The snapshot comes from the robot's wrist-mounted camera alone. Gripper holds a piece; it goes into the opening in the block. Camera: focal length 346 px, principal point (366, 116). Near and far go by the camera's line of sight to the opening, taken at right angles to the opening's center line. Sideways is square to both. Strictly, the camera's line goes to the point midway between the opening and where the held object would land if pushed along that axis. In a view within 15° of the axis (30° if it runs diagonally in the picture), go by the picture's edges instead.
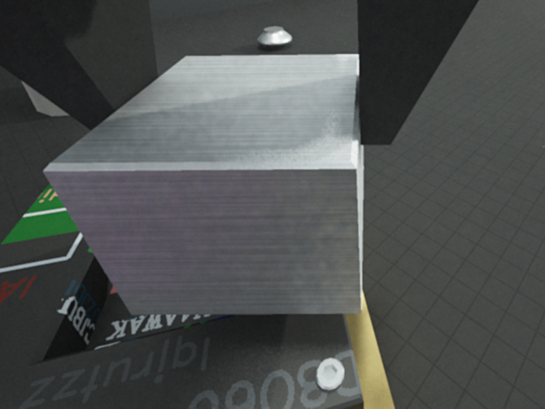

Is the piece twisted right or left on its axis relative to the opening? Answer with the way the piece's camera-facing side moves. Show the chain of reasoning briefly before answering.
Across its lower end, its midline runs from (188, 227) to (359, 226)
Matched to the opening, that would run from (180, 246) to (357, 210)
So it's rolled about 15° left
=> left
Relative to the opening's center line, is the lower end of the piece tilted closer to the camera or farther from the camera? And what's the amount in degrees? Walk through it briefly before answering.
Lower end at (273, 227)
30 mm back along its center line: (253, 129)
If it were straight, that would be at (255, 128)
The difference has a component of 0.8 px closer to the camera
At about 2.38 px/mm, that's 0.8 / 2.38 = 0.3 mm
Its rear end leans asin(0.3 / 30) = 1° that way, so its lower end points farther from the camera
=> farther, 1°
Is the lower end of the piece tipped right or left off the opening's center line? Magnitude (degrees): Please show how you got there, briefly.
Lower end at (273, 227)
30 mm back along its center line: (253, 129)
If it were straight, that would be at (255, 128)
The difference has a component of 2.8 px left
At about 4.82 px/mm, that's 2.8 / 4.82 = 0.6 mm
Its rear end leans asin(0.6 / 30) = 1° that way, so its lower end points right
=> right, 1°
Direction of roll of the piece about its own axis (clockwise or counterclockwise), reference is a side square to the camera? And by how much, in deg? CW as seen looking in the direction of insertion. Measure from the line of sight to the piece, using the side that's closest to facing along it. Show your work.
Across its lower end, its midline runs from (188, 227) to (359, 226)
Square to the camera, that would run from (179, 254) to (354, 203)
So it's rolled about 22° clockwise
=> clockwise, 22°
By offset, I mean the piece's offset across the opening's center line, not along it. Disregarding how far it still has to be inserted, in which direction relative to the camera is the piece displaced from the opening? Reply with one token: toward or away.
toward
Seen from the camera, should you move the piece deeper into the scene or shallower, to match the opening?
Deeper
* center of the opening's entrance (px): (188, 240)
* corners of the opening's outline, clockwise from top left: (120, 197), (274, 173), (281, 298), (39, 356)
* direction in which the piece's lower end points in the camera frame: [0.01, 0.86, 0.50]
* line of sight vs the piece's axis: 44°
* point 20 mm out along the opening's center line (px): (168, 185)
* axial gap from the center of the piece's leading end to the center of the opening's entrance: 9.9 mm
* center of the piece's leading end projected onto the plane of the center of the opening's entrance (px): (278, 253)
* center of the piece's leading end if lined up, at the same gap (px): (179, 215)
